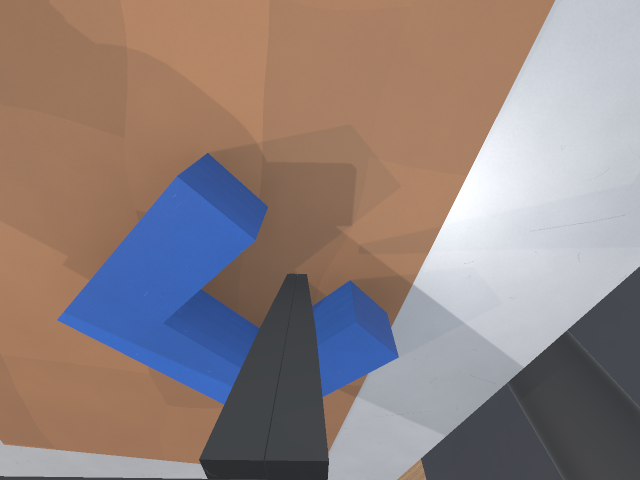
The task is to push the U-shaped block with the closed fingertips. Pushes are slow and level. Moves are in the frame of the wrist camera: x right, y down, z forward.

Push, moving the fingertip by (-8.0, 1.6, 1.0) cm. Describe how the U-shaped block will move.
It slides, and turns counterclockwise by about 25° (seen from above).
